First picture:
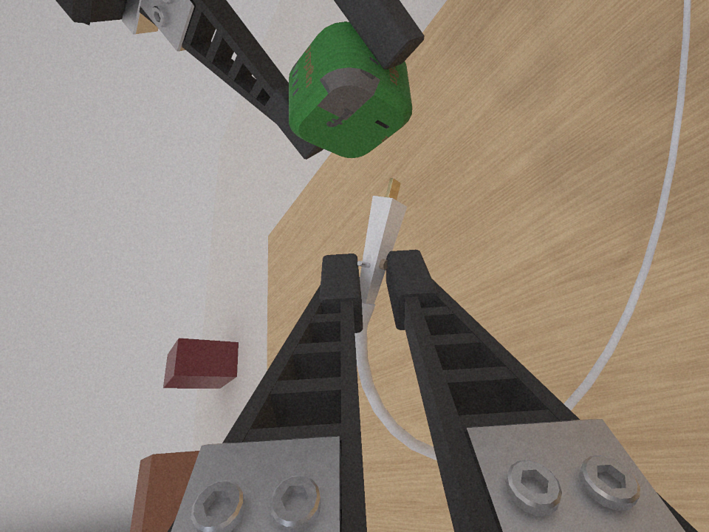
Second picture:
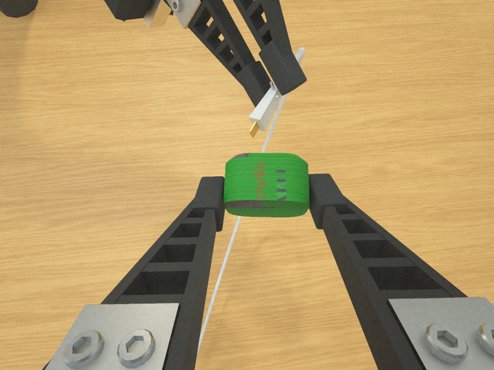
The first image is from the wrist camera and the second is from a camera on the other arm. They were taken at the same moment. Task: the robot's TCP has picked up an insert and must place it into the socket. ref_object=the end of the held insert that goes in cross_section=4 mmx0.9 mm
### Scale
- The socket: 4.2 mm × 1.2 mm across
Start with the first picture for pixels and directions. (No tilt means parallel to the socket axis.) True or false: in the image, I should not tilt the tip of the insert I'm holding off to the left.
False
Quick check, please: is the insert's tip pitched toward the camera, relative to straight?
Yes
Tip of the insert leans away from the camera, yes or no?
No
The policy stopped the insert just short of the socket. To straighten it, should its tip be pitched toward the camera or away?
Its tip should be pitched away from the camera.
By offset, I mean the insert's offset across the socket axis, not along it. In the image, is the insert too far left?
No
